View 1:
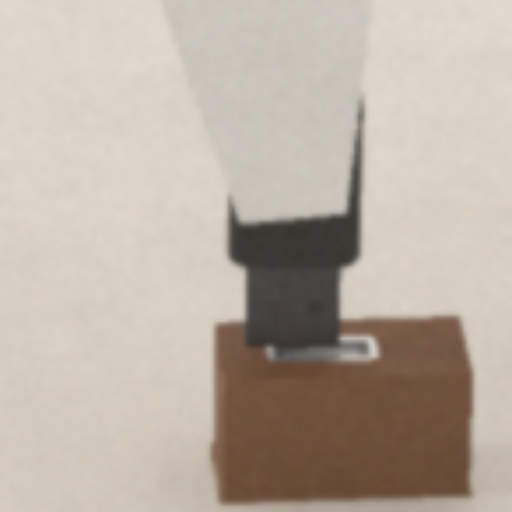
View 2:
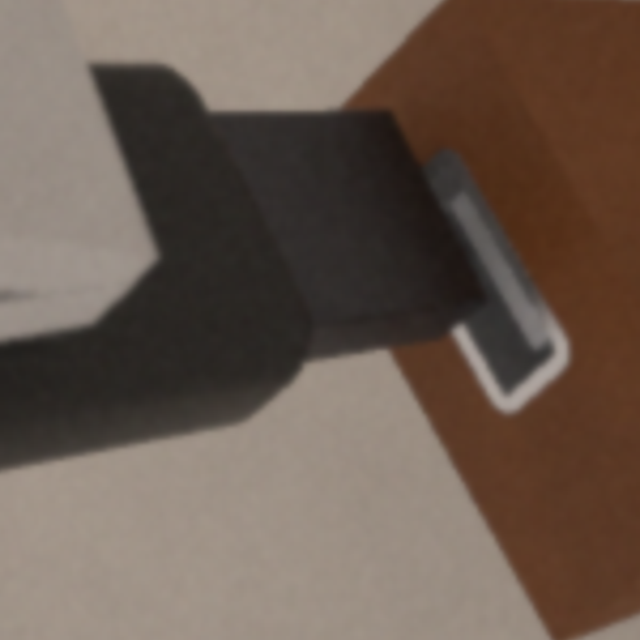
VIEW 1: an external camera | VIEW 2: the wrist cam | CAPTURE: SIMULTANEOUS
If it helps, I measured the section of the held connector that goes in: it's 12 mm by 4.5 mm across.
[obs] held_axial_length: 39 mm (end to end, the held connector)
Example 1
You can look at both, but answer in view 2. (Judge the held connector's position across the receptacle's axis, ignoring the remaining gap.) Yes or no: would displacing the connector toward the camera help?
Yes

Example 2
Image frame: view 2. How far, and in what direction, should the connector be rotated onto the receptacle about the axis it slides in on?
3 degrees counterclockwise

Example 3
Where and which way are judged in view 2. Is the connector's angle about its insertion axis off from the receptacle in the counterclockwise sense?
No.

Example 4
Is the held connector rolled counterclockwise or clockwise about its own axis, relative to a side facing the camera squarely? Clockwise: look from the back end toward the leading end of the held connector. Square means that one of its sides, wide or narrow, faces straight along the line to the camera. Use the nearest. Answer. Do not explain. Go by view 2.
Counterclockwise
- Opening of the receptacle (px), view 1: (322, 349)
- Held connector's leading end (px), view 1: (291, 339)
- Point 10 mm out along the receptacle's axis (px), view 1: (323, 278)
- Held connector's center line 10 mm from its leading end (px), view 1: (293, 269)
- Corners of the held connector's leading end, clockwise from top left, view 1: (244, 332), (338, 331), (339, 347), (245, 347)
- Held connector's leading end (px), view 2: (418, 224)
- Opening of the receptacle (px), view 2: (477, 280)
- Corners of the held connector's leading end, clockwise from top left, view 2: (344, 151), (393, 106), (494, 299), (442, 341)
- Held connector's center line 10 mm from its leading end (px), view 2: (244, 240)
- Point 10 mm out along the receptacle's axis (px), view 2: (311, 302)
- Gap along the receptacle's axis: 1.5 mm
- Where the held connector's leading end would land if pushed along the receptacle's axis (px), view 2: (441, 222)
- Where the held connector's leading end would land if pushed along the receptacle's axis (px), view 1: (291, 350)
